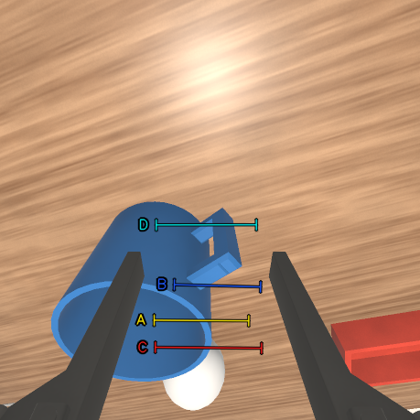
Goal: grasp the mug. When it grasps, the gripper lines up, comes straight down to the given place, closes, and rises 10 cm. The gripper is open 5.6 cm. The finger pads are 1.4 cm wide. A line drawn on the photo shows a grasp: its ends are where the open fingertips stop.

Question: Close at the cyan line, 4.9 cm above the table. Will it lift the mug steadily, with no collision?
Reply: No
